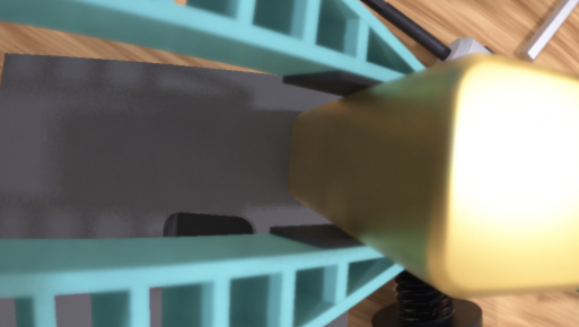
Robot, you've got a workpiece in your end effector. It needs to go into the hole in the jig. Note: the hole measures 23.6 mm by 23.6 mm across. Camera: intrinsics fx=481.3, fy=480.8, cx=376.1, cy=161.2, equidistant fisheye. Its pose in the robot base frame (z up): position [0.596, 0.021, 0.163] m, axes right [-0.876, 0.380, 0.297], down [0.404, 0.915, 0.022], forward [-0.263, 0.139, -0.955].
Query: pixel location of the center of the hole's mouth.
(206, 260)
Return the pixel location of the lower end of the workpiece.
(333, 158)
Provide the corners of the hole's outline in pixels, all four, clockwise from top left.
(163, 211), (254, 218), (250, 306), (161, 300)
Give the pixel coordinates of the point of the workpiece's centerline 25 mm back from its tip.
(362, 161)
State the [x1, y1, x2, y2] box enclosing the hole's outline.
[161, 211, 254, 306]
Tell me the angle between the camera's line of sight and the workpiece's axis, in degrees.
14
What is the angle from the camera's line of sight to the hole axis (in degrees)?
13
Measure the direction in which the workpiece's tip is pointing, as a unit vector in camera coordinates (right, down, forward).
[-0.33, -0.03, 0.94]
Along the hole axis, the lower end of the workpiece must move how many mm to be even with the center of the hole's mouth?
Can't tell exactly when looking along the axis: about 0 to 6 mm. A look from the side would help.
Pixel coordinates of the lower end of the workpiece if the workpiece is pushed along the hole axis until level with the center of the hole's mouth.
(332, 158)
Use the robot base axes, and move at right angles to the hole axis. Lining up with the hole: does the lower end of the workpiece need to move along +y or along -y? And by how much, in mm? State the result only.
10.4 mm +y
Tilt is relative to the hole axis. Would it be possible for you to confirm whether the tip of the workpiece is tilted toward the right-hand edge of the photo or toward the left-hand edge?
It is tilted toward the left-hand edge.
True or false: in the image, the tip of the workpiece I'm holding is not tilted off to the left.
False
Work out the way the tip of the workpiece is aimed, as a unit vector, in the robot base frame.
[0.03, -0.02, -1.00]
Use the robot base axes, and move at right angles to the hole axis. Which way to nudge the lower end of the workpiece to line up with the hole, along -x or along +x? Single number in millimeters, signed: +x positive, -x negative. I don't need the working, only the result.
40.7
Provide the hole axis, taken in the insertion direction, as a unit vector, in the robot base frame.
[0.00, 0.00, -1.00]
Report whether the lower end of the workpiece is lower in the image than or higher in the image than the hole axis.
higher
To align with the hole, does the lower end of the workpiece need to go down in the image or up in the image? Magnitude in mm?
25.7 mm down
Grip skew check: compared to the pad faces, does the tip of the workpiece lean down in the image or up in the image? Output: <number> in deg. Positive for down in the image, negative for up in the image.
0
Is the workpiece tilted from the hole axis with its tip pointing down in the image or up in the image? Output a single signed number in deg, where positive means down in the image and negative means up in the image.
-1
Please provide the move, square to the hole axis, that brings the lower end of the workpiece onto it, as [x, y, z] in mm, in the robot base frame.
[40.7, 10.4, 0.0]
